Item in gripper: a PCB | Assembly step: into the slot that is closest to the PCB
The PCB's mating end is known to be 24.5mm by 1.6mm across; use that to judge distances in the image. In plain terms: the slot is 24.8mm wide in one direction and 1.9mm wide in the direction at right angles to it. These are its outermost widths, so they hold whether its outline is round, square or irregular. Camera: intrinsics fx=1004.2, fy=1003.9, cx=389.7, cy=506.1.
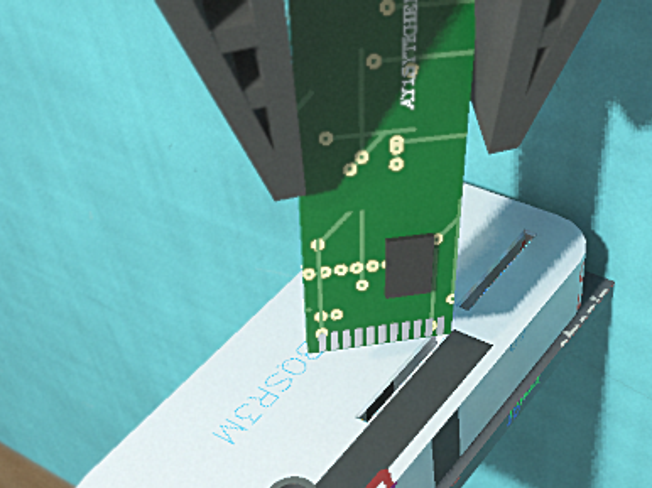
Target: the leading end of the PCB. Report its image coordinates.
(379, 341)

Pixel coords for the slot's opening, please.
(402, 373)

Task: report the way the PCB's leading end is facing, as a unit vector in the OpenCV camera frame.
[-0.02, 0.66, 0.75]

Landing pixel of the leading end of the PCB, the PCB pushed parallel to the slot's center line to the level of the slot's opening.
(385, 392)

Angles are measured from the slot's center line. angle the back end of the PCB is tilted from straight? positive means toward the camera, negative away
-4°

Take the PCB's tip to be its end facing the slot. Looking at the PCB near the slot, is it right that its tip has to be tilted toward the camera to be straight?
No

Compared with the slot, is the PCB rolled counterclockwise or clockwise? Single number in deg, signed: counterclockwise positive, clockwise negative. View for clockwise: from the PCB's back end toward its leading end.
-41

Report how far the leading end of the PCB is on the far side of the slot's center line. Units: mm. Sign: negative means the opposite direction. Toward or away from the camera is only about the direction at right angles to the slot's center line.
-4.0

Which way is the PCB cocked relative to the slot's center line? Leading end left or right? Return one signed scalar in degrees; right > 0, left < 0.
-6

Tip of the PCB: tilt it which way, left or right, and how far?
6° to the right
